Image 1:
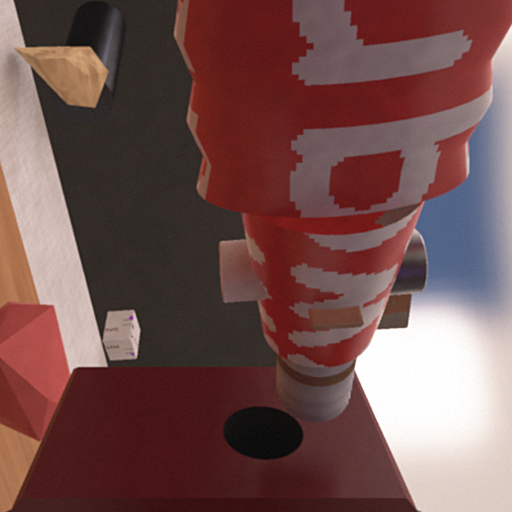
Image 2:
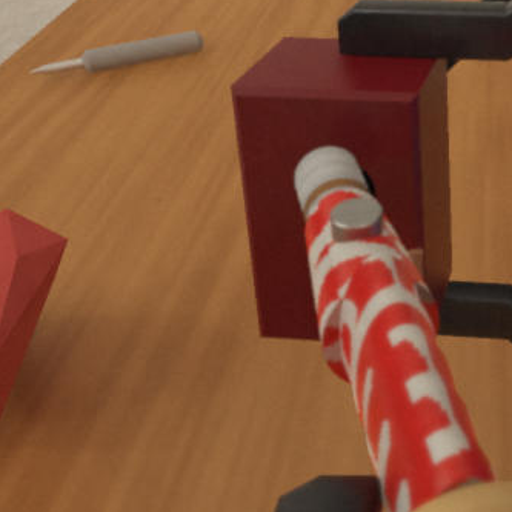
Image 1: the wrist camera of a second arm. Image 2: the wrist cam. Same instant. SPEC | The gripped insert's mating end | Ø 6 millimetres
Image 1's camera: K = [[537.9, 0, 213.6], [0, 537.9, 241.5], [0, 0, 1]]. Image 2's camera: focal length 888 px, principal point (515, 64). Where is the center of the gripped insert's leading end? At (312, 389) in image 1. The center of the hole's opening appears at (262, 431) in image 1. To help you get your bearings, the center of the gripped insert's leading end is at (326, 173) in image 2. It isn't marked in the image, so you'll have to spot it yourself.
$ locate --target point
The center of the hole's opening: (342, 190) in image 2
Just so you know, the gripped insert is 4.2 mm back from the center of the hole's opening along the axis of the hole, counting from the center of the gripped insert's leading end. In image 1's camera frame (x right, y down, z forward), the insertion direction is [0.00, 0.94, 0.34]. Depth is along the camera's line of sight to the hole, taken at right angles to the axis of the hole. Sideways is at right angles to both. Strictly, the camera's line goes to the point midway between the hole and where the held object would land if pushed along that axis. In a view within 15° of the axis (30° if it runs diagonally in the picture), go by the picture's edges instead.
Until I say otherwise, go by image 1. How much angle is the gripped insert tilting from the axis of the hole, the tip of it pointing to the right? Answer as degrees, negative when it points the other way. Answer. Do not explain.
+1
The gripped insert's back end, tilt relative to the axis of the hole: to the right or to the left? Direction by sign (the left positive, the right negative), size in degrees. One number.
+1
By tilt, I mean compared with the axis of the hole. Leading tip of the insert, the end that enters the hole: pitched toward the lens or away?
Away
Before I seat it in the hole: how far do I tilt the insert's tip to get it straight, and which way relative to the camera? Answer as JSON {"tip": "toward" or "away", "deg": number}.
{"tip": "toward", "deg": 27}
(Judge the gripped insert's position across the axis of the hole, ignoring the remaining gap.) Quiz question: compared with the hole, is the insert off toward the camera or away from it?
Away from it
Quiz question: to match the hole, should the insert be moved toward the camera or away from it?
Toward it
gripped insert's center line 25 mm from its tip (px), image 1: (333, 140)
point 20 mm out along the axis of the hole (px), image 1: (271, 205)
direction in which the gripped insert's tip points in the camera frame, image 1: [0.09, 0.69, 0.72]
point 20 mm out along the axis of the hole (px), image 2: (270, 311)
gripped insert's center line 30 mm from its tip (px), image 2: (407, 406)
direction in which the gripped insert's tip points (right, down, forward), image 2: [-0.36, -0.40, 0.84]
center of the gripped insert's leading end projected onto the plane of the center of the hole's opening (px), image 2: (339, 154)
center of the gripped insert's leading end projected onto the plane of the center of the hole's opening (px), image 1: (309, 430)
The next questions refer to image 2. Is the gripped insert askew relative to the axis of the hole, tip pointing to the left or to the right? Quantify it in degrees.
left, 25 degrees
